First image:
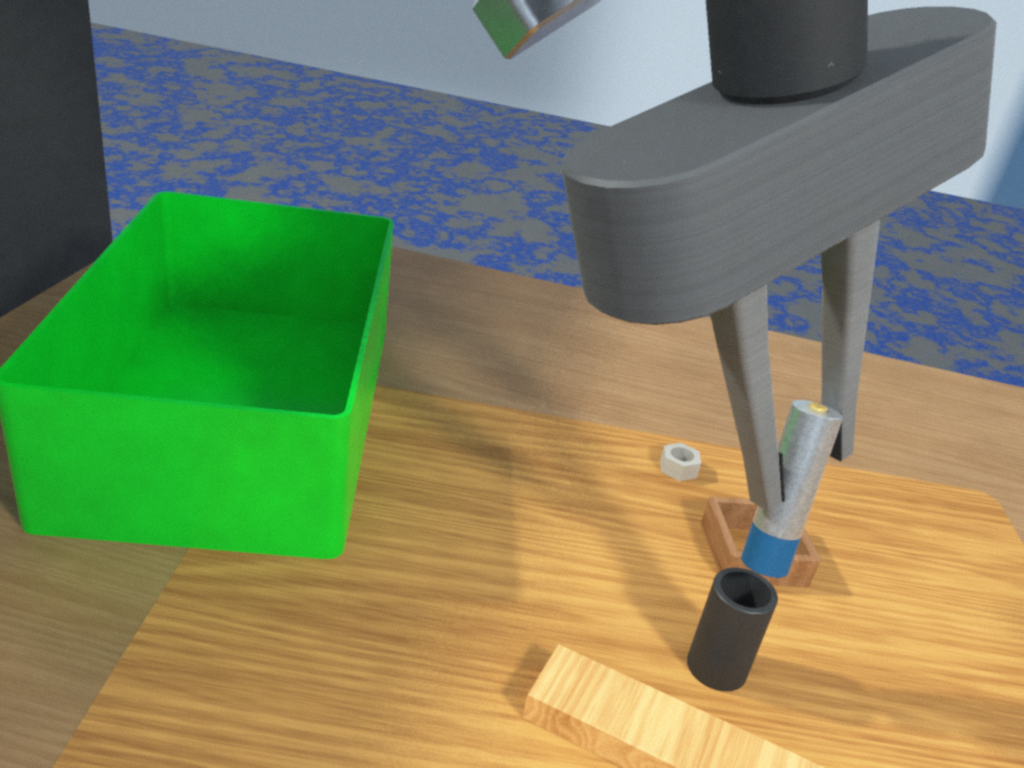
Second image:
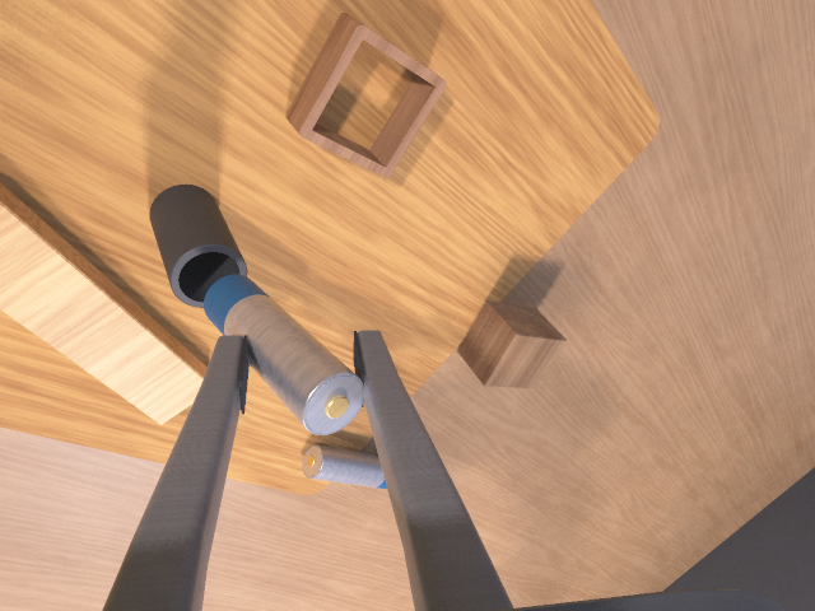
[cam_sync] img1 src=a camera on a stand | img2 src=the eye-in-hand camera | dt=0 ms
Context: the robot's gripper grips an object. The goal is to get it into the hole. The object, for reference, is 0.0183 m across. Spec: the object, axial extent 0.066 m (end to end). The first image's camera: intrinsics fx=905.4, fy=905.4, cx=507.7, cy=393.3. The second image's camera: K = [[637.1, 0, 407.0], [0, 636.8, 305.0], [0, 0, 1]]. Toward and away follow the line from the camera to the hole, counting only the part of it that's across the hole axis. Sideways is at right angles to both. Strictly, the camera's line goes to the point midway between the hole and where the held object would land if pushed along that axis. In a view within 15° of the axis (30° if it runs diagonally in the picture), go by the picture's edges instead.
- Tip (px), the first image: [764, 565]
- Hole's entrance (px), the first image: [745, 589]
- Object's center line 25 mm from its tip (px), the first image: [783, 507]
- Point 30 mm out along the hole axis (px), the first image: [767, 530]
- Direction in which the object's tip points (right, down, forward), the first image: [-0.20, 0.93, 0.32]
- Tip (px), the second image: [230, 300]
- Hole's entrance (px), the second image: [209, 277]
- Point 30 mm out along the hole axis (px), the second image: [231, 332]
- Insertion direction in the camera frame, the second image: [-0.43, -0.58, 0.69]
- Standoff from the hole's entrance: 12 mm
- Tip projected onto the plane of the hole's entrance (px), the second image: [222, 279]
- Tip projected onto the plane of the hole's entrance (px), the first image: [755, 588]
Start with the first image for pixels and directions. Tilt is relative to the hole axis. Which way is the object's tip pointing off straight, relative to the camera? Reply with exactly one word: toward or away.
toward
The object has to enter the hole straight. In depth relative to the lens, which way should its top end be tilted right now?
Toward the lens
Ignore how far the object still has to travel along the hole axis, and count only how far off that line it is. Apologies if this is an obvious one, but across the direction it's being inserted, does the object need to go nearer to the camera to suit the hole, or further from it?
nearer
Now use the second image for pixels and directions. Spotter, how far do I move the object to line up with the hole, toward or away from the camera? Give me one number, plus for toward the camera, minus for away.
+2 mm
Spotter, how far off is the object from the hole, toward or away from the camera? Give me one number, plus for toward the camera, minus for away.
-2 mm
